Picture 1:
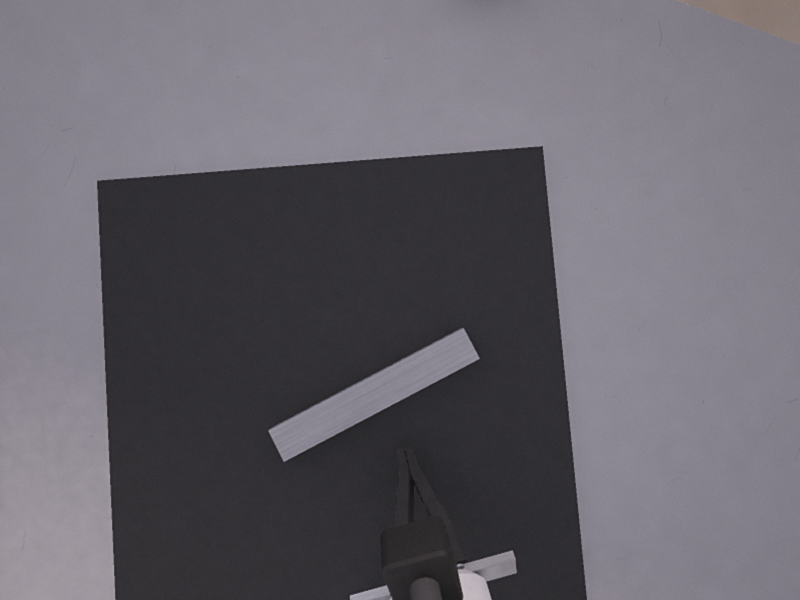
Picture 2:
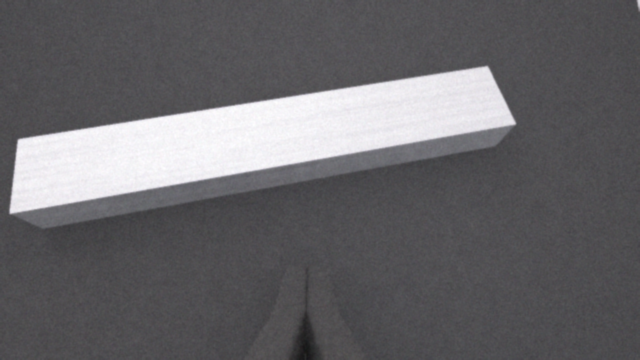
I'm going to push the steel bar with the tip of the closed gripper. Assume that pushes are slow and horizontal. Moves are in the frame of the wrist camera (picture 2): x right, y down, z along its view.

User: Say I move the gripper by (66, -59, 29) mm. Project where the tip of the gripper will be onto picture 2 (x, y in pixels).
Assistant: (487, 110)

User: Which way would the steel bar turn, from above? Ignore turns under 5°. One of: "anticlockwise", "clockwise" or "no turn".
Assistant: anticlockwise
